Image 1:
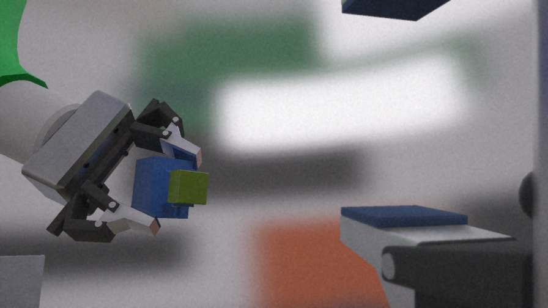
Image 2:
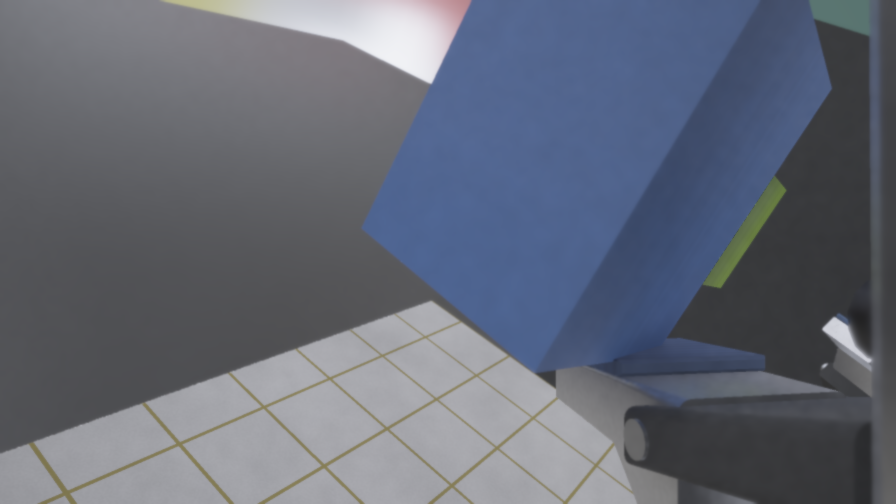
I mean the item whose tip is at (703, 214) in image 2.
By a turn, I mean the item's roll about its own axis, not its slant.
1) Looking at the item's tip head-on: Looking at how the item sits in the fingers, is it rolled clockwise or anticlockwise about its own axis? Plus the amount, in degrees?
31° anticlockwise

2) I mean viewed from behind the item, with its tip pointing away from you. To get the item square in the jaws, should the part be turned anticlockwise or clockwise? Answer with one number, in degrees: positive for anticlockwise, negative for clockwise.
31

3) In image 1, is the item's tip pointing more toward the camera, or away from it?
Toward
